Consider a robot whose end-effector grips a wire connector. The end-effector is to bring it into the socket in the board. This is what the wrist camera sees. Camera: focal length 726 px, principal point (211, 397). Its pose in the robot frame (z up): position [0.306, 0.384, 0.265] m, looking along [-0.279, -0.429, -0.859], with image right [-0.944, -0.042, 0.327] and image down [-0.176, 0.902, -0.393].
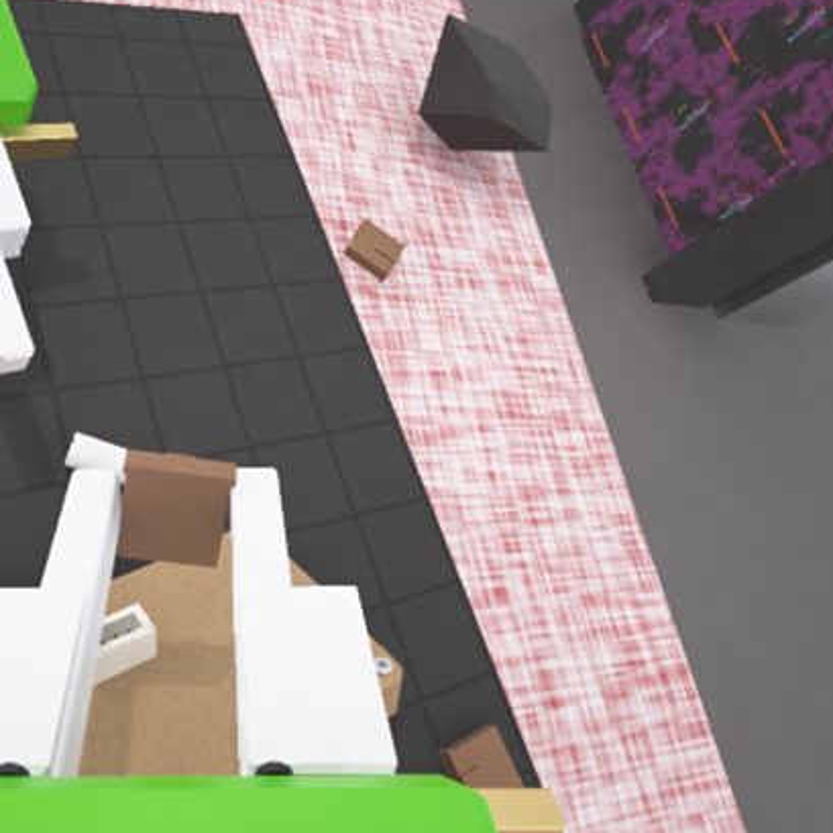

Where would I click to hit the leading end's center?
(167, 554)
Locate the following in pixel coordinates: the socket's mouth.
(101, 635)
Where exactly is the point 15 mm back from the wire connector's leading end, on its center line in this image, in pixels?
(175, 501)
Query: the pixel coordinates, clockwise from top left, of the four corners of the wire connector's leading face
(118, 539), (216, 551), (216, 569), (115, 556)
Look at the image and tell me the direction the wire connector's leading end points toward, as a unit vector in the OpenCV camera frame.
[-0.15, 0.90, 0.42]
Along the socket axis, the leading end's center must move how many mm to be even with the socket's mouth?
46.5 mm
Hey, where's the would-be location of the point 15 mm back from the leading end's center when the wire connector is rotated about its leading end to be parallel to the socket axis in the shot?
(164, 504)
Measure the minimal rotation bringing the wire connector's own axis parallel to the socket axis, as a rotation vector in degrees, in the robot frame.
[-3, 7, 7]
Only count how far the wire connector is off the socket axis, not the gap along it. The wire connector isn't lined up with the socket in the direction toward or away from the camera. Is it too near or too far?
Too near
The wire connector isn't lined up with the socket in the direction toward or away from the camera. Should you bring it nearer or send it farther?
Farther
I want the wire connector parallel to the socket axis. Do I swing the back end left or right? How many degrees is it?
10 degrees left
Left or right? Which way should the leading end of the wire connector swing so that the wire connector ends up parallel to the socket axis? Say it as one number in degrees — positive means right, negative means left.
10
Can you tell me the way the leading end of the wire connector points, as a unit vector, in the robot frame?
[-0.13, 0.64, -0.76]
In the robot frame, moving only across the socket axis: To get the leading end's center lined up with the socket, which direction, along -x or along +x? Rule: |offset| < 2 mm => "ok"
+x
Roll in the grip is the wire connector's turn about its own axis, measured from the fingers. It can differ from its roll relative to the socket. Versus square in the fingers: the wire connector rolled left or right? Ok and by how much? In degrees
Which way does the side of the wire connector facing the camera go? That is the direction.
0 degrees
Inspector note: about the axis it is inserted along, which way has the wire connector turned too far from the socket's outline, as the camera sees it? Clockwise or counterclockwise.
clockwise
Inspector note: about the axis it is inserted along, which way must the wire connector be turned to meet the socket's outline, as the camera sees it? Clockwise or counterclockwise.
counterclockwise
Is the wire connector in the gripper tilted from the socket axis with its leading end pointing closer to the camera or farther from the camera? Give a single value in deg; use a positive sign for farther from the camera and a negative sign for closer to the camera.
-3
